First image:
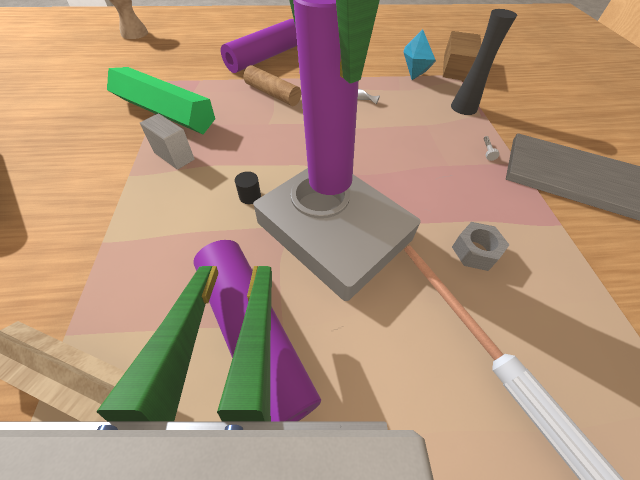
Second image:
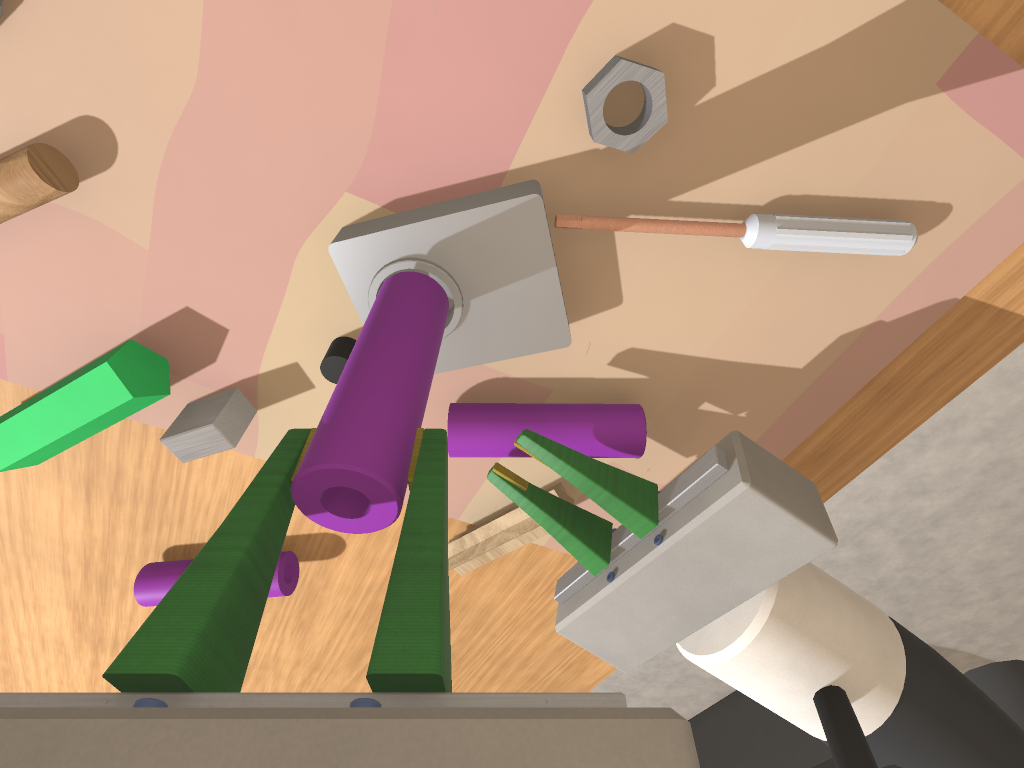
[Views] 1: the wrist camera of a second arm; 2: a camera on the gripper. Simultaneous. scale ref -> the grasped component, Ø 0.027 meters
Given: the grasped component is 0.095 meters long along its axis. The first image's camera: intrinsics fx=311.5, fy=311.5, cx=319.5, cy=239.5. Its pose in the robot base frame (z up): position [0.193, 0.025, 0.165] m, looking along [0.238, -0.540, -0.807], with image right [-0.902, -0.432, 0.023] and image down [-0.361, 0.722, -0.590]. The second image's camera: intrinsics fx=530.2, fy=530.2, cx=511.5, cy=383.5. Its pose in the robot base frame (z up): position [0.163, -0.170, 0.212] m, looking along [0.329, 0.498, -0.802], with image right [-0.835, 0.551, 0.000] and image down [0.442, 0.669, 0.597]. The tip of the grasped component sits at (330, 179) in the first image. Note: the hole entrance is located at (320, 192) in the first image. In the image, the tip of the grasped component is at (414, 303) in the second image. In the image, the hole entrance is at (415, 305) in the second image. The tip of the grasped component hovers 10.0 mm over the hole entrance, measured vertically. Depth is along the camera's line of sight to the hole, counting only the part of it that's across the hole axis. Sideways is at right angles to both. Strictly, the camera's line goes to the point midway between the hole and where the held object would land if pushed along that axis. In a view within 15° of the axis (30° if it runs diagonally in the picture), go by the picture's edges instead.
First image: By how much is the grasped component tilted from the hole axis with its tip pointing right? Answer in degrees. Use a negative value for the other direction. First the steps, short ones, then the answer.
Tip at (330, 179)
50 mm back along its center line: (329, 103)
If it were straight, that would be at (335, 103)
The difference has a component of 5.9 px left
At about 2.03 px/mm, that's 5.9 / 2.03 = 2.9 mm
Its tail end leans asin(2.9 / 50) = 3° that way, so its tip points right
So: 3

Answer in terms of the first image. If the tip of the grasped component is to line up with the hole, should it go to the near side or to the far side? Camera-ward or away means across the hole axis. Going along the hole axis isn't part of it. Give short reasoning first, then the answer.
The first image: tip at (330, 179), hole at (320, 192)
The second image: tip at (414, 303), hole at (415, 305)
Let g be the gap along the axis, d the offset away from the first image's camera, and s the offset to the right in the first image
s ≈ 6.0 mm
In the first image it looks 8.4 mm out along the axis: 0.7 g + 0.71 d - 0.01 s = 8.4
In the second image it looks -0.6 mm across the axis (right is positive): -0.98 d + 0.22 s = -0.6
Solving: g = 10.1 mm, d = 2.0 mm
So: near side

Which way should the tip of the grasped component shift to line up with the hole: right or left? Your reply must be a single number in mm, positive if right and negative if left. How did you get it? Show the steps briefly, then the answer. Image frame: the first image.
Tip at (330, 179), hole at (320, 192)
Gap along the axis ≈ 10.0 mm
Pushed straight in, it lands at (329, 191)
Its miss has a component of 9.3 px right
Scale that way ≈ 1.55 px/mm
Offset = 9.3 / 1.55 = 6.0 mm
So: -6.0
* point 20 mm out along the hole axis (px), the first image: (321, 168)
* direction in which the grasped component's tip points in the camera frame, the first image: [0.04, 0.59, 0.80]
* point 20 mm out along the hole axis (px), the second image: (407, 330)
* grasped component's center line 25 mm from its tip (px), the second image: (401, 340)
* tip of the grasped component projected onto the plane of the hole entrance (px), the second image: (417, 291)
